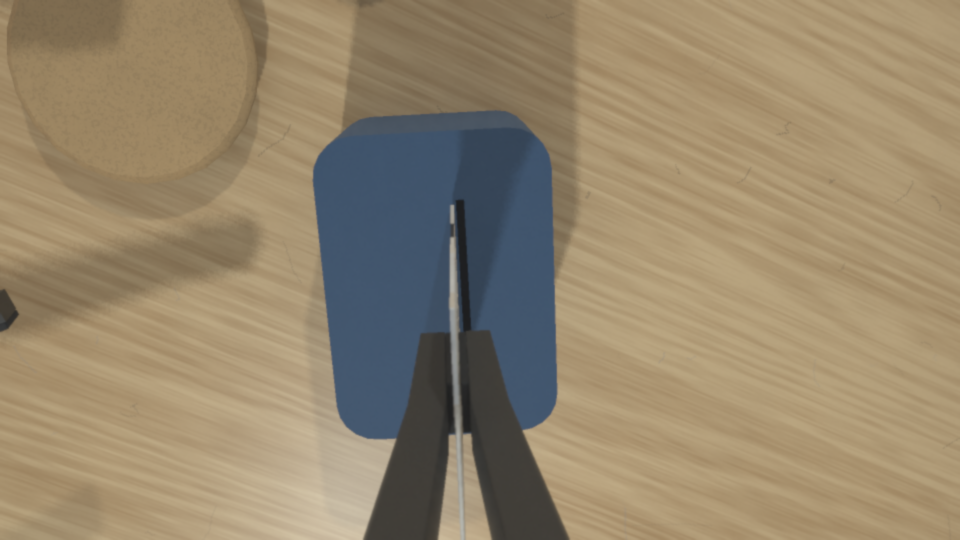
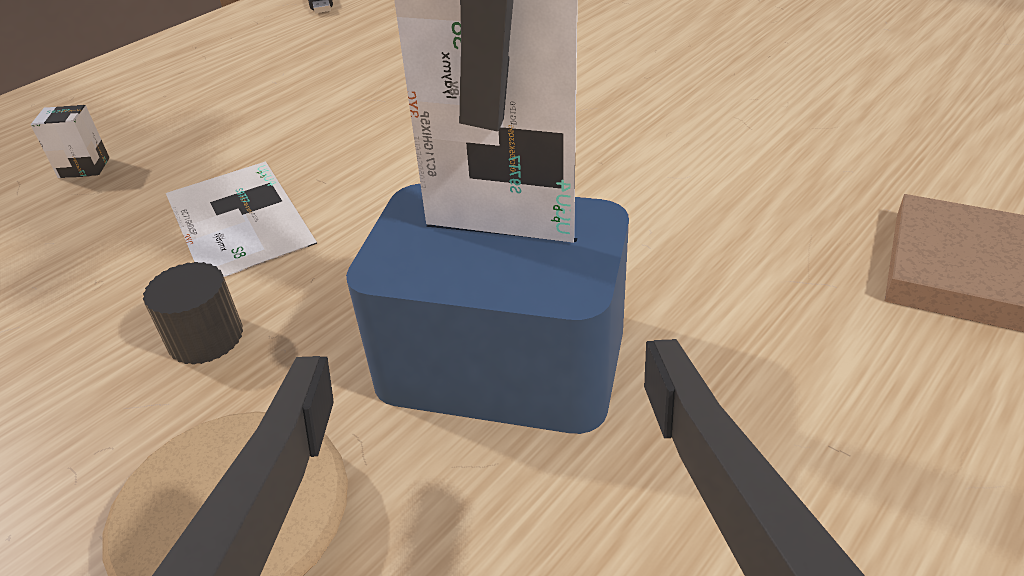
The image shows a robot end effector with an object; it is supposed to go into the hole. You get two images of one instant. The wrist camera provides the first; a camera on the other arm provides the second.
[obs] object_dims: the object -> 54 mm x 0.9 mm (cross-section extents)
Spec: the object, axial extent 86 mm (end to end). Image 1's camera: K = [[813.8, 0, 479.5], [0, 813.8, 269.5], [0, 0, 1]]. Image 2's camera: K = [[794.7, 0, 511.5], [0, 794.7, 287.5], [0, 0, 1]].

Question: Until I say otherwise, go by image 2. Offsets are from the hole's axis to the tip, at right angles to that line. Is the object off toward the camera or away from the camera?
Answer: toward the camera
